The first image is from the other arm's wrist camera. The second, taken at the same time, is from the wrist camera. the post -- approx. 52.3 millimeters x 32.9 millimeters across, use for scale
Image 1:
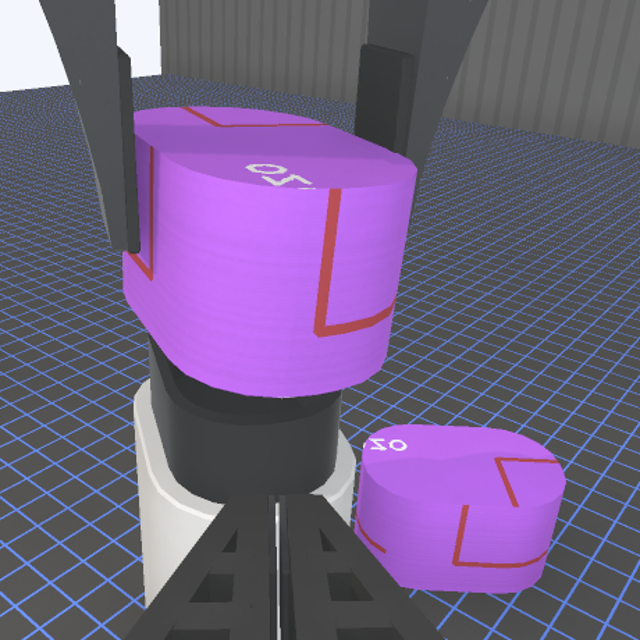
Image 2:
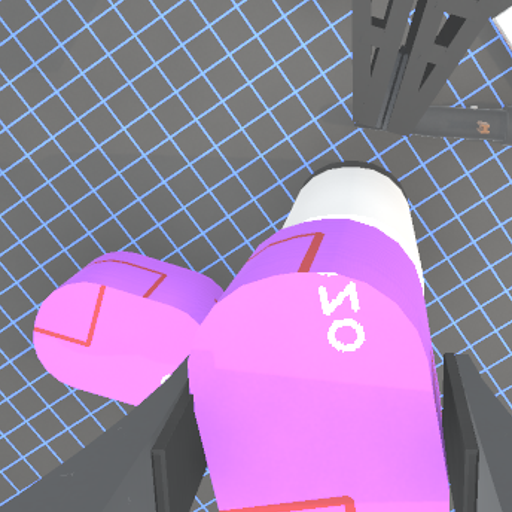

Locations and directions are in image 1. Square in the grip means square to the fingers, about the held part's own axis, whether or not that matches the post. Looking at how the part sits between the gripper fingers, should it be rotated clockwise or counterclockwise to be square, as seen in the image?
Clockwise

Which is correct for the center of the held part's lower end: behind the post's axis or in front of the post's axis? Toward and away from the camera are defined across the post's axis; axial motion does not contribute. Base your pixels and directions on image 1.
In front

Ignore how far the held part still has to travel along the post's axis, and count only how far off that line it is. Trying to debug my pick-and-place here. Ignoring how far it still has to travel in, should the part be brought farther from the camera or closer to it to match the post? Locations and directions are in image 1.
Farther

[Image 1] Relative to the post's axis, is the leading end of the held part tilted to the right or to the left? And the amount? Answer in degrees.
Left, 3°

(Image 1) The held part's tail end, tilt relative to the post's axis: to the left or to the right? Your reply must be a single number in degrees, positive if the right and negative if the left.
3

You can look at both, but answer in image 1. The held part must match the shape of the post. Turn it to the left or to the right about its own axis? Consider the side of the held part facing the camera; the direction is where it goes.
Left

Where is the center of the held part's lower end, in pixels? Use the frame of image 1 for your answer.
x=247, y=315

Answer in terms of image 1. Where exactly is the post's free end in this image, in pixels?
x=239, y=351

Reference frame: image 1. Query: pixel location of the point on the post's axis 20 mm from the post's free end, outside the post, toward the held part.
x=240, y=256

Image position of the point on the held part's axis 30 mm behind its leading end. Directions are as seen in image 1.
x=259, y=149

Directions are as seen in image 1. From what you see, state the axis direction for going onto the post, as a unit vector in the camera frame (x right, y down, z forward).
[-0.03, 0.89, 0.45]

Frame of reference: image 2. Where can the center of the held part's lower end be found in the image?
x=340, y=352

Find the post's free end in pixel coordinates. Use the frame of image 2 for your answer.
x=339, y=362

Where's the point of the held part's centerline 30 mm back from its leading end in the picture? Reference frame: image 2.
x=321, y=437

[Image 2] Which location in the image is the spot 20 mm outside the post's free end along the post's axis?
x=334, y=411

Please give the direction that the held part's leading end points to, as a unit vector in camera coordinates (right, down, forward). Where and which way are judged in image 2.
[0.05, -0.21, 0.98]

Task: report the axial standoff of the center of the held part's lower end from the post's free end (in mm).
11.8 mm

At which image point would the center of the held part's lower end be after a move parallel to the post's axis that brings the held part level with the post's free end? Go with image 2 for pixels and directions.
x=342, y=327

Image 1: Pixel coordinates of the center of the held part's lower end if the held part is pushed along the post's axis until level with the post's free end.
x=246, y=372

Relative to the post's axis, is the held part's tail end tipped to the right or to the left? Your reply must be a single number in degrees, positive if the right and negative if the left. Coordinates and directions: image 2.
-3

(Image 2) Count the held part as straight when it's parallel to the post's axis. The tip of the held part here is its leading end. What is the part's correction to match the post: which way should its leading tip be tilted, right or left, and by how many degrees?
Left, 3 degrees
